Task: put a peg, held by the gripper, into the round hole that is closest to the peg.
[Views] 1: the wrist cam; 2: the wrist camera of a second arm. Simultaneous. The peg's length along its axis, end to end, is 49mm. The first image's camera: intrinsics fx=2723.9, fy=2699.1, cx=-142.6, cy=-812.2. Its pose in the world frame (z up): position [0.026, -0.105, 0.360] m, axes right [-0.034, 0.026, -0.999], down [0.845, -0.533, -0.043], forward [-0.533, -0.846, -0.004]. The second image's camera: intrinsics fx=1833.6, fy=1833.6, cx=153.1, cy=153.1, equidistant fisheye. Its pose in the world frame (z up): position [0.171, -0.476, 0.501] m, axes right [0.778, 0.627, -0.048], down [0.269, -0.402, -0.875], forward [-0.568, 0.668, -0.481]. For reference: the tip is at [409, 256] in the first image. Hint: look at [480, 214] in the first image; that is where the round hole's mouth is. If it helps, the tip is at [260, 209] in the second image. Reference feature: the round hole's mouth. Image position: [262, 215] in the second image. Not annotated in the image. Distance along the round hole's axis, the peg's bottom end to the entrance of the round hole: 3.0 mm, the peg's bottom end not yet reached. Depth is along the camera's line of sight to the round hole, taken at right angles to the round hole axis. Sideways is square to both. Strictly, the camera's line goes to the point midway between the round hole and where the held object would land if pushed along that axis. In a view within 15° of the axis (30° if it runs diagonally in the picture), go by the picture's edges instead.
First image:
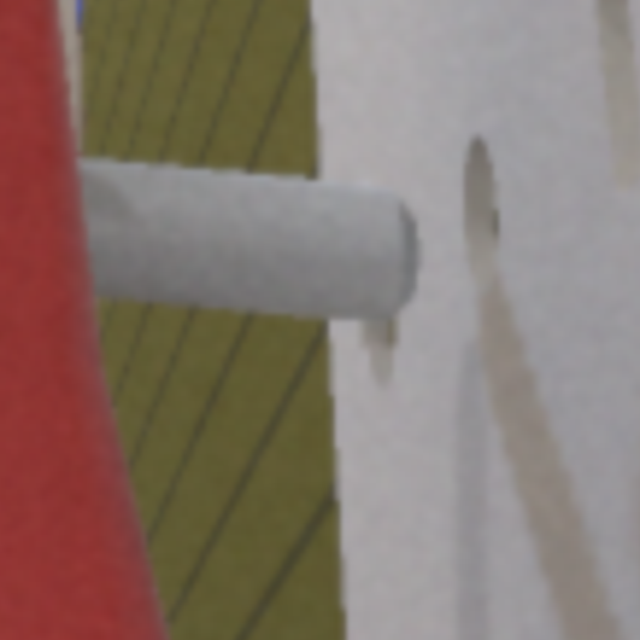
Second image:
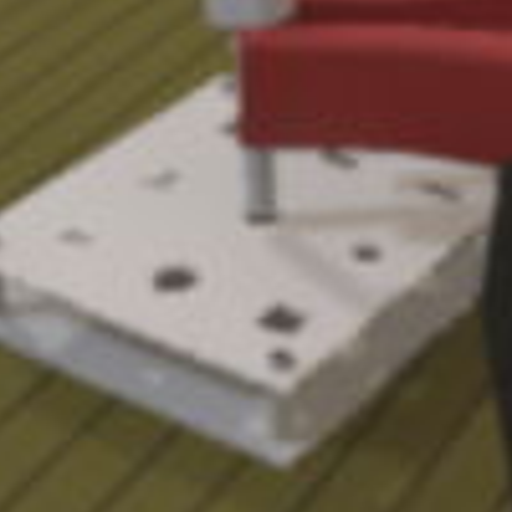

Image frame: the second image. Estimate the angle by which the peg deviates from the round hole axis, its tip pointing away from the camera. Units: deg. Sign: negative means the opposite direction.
-3
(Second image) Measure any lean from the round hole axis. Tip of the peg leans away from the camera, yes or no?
No
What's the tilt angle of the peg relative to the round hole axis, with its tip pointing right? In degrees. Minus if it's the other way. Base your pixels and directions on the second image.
1
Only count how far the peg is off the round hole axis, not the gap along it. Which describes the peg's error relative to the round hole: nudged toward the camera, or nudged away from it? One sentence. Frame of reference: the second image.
It's nudged toward the camera.
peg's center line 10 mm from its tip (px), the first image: [205, 237]
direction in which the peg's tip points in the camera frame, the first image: [1.00, 0.09, 0.00]
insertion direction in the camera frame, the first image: [1.00, 0.04, 0.00]
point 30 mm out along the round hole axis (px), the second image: [258, 69]
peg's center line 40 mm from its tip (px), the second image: [250, 5]
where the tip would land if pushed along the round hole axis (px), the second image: [260, 223]
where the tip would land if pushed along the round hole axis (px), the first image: [470, 259]
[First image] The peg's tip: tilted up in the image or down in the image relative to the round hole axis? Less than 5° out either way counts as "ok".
ok
